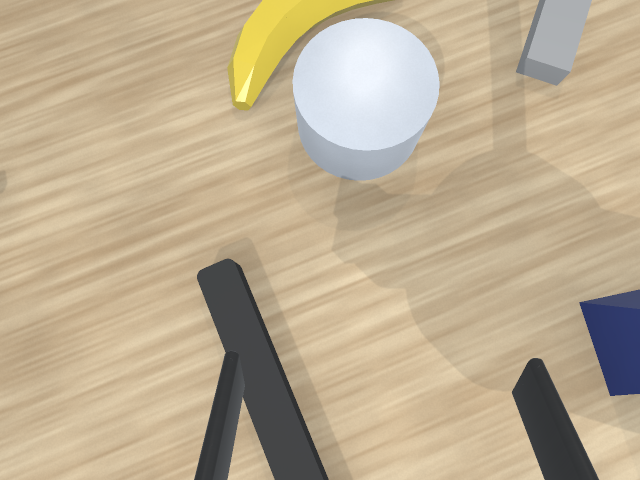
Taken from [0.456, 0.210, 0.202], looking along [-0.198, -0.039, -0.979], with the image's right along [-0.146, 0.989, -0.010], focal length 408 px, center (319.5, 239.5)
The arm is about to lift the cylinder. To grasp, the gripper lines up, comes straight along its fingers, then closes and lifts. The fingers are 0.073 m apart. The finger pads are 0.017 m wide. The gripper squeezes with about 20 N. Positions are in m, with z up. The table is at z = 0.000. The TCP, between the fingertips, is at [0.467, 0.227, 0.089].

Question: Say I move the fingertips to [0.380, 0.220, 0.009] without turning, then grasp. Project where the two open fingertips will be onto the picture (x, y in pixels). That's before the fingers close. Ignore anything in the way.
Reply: [293, 171] and [439, 173]

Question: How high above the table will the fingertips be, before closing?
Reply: 0.009 m

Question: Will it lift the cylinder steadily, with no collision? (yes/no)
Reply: no

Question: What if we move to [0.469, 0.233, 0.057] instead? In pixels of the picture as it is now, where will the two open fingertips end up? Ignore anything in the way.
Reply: [278, 367] and [492, 372]

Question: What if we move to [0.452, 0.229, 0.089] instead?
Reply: [259, 315] and [528, 321]

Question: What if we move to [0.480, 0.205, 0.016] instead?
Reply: [221, 374] and [388, 378]

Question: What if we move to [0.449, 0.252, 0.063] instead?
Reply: [342, 318] and [561, 322]

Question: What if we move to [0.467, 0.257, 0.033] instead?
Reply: [344, 365] and [529, 369]

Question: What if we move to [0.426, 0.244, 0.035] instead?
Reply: [327, 260] and [504, 263]

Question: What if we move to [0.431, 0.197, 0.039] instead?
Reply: [210, 254] and [389, 258]

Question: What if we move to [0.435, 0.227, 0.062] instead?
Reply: [274, 266] and [486, 270]
